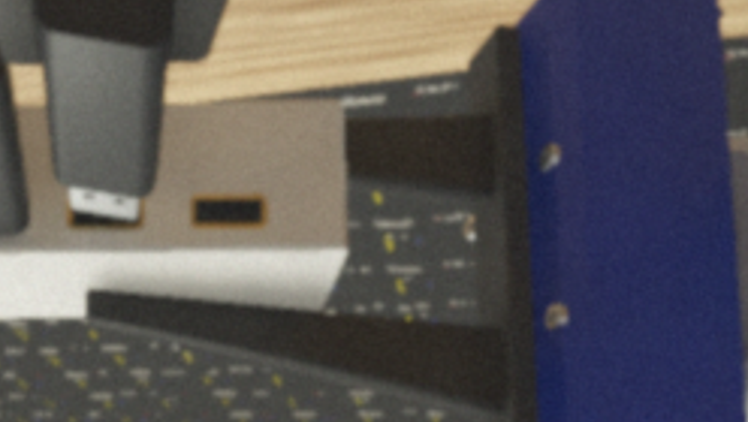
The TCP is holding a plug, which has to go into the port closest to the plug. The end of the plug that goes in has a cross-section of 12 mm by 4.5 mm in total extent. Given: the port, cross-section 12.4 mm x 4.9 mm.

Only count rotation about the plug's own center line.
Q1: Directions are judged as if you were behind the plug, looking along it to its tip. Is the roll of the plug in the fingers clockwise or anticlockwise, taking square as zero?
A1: Clockwise

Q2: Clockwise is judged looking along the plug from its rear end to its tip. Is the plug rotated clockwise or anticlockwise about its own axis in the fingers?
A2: Clockwise

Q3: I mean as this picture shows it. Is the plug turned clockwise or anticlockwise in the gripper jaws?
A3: Clockwise

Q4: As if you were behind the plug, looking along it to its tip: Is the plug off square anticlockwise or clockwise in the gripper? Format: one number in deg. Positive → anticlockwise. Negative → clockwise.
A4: -10
